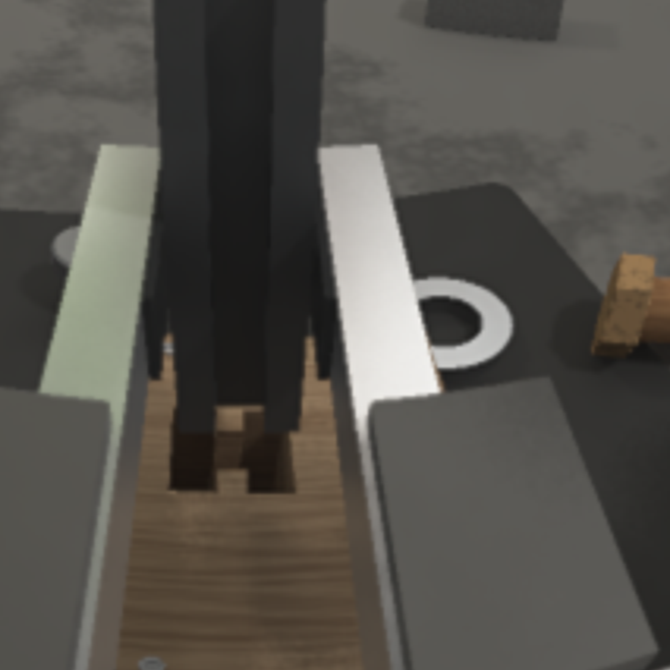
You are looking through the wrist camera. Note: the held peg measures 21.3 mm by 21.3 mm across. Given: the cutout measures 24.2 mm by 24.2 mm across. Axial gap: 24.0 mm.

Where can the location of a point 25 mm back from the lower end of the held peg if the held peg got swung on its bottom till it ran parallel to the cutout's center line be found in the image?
(249, 311)
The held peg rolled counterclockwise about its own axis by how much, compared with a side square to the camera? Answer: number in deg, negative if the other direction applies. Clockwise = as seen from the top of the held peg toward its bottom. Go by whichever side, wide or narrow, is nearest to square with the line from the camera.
0
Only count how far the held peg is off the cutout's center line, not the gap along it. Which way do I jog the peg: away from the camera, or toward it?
away
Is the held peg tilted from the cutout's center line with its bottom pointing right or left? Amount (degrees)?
3° right
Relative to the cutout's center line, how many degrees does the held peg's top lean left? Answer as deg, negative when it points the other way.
3
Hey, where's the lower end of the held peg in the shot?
(239, 392)
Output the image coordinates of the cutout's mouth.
(231, 449)
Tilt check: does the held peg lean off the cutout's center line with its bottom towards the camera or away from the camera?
away
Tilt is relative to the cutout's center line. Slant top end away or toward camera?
away
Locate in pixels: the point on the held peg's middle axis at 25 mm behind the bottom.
(239, 317)
